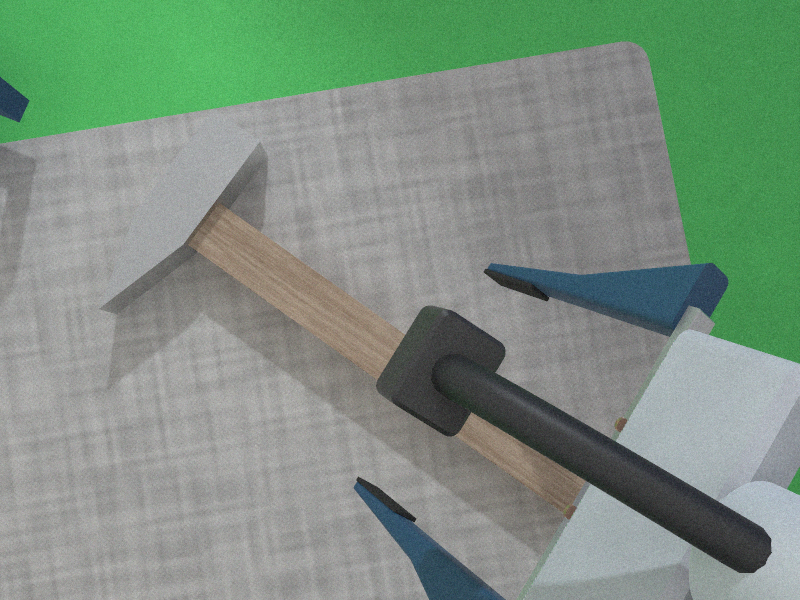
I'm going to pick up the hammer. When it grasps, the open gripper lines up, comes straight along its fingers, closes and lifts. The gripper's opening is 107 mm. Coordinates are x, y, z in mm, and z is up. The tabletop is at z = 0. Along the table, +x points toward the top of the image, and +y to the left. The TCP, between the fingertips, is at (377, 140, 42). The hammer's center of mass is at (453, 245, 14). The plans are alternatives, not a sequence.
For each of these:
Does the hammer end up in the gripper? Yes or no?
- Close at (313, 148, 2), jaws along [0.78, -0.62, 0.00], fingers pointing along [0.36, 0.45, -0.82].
No
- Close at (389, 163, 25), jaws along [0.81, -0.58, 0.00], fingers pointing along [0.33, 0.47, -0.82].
No
